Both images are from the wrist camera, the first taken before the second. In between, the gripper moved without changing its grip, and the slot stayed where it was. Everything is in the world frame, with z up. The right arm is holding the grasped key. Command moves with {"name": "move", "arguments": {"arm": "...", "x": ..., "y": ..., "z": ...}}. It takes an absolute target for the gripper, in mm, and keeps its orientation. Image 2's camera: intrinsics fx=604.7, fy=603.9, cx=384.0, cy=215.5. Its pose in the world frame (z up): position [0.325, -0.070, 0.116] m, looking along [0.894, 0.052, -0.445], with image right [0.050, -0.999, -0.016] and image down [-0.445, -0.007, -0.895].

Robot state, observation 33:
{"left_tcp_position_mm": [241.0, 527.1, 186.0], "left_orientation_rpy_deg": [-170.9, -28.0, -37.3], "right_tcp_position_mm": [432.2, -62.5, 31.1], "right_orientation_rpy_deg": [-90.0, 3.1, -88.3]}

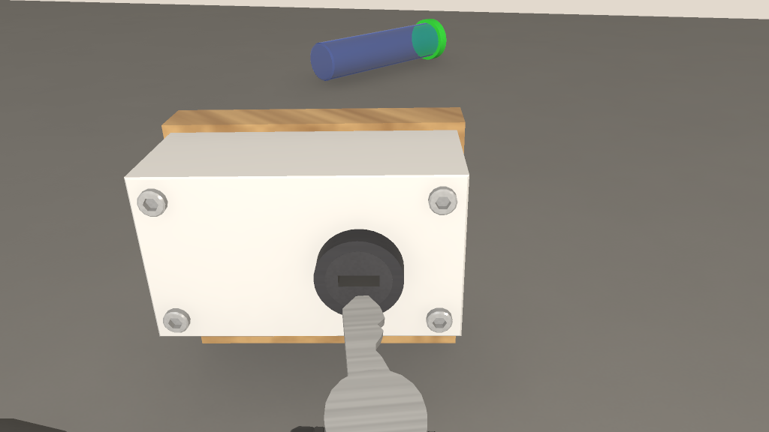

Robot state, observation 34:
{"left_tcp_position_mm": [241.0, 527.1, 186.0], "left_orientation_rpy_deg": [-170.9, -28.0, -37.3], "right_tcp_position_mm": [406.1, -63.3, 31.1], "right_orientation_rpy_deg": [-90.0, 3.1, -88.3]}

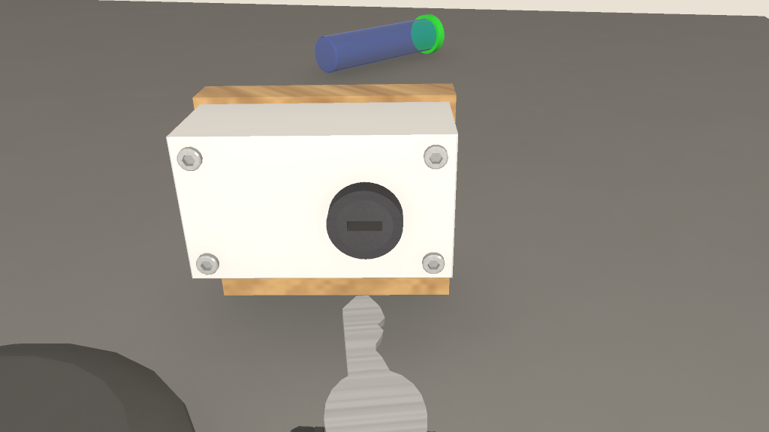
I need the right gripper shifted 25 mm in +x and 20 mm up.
{"name": "move", "arguments": {"arm": "right", "x": 431.1, "y": -63.3, "z": 51.1}}
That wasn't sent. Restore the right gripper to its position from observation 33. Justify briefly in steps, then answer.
Now at [406.1, -63.3, 31.1]
Move by [26.1, 0.8, 0.0]
x: 406.1 + 26.1 = 432.2
y: -63.3 + 0.8 = -62.5
z: 31.1 + 0.0 = 31.1
So: {"name": "move", "arguments": {"arm": "right", "x": 432.2, "y": -62.5, "z": 31.1}}
